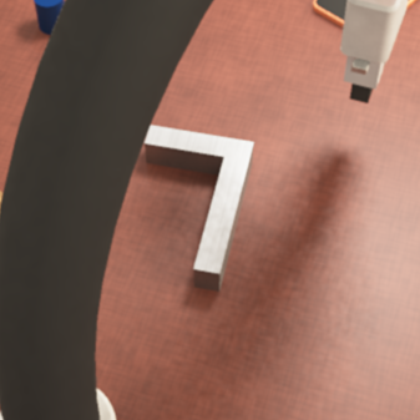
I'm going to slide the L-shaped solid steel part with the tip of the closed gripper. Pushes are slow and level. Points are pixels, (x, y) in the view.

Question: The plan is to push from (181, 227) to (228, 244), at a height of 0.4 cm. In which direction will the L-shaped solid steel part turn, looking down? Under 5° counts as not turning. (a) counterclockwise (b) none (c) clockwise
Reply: a
